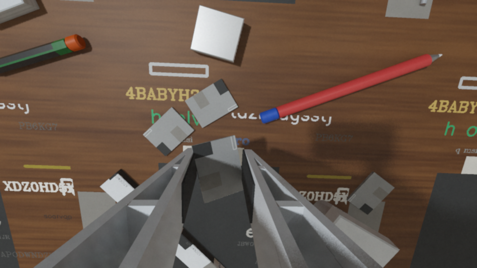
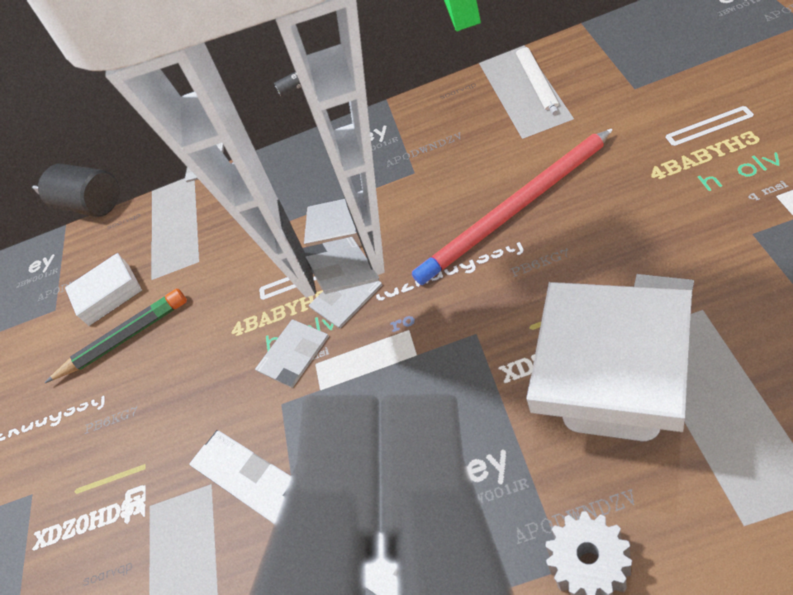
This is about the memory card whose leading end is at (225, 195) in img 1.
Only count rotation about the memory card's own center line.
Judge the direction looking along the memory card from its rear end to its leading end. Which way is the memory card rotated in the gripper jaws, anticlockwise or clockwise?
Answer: anticlockwise
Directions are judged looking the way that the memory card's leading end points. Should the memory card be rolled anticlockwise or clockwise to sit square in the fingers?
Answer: clockwise
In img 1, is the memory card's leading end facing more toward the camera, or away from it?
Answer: away
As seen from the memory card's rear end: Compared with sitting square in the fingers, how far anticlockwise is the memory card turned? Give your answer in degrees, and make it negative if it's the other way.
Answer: 17
